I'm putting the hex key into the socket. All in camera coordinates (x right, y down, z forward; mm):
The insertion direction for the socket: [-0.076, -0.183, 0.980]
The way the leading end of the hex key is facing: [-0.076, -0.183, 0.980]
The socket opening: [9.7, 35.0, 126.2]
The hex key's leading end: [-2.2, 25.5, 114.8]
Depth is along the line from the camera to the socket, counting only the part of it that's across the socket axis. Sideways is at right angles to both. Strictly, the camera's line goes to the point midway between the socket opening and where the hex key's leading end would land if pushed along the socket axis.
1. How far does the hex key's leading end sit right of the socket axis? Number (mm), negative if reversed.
-10
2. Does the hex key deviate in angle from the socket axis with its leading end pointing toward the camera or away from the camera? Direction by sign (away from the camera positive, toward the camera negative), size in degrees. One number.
0
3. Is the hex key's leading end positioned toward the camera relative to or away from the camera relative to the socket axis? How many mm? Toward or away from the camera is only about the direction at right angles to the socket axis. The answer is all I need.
14 mm toward
